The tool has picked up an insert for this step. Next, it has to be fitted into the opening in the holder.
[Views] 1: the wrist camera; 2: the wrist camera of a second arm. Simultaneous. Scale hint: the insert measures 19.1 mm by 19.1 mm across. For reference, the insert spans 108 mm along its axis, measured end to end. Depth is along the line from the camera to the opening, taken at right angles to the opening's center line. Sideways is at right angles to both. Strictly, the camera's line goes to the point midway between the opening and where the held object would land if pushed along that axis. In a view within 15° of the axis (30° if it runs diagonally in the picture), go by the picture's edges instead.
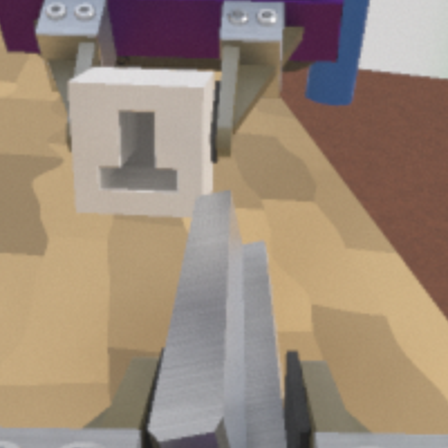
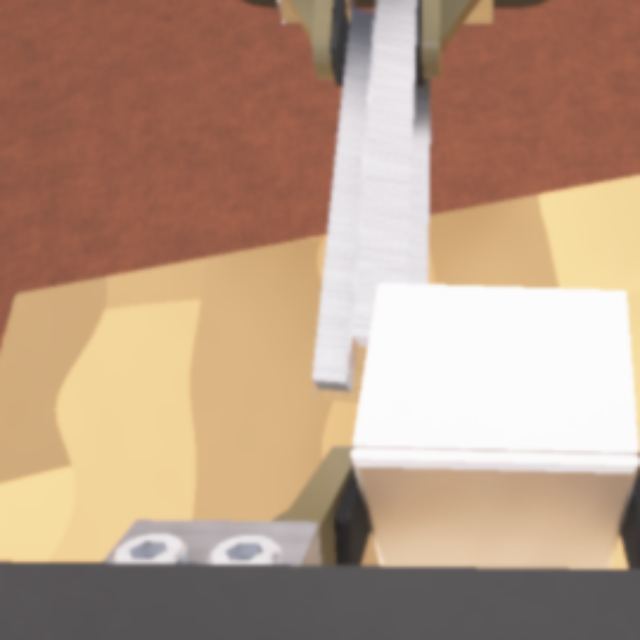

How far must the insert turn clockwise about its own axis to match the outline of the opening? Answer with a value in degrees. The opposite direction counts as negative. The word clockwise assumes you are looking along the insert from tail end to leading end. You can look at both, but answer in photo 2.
13

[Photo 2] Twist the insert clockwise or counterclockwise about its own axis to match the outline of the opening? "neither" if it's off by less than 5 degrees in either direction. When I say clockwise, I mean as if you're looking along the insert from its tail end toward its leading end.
Clockwise

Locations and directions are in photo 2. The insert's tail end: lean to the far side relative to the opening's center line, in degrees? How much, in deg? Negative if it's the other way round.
-2

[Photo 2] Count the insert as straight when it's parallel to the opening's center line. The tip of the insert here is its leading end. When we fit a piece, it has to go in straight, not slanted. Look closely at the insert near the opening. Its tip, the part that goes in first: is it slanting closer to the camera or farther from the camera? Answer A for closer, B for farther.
B

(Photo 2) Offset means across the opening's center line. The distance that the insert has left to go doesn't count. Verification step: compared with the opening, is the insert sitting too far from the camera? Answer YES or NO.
YES

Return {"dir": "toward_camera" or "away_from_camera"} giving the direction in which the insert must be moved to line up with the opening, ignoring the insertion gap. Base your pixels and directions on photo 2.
{"dir": "toward_camera"}

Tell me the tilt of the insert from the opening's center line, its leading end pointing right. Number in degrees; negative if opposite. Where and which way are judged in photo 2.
4

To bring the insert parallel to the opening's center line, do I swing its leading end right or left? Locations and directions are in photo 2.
Left

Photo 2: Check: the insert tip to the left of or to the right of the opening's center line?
Left

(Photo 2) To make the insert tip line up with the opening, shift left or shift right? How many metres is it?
0.0195 m right
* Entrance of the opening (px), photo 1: (137, 152)
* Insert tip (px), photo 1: (222, 230)
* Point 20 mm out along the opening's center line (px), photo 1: (120, 173)
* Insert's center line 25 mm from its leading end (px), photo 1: (219, 263)
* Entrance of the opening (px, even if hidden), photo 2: (501, 363)
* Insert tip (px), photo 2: (372, 377)
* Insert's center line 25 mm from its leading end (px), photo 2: (379, 263)
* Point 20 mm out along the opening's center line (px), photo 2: (505, 263)
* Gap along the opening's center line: 0.0087 m
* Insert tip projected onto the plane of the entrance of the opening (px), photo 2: (366, 420)
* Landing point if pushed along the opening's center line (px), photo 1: (225, 219)
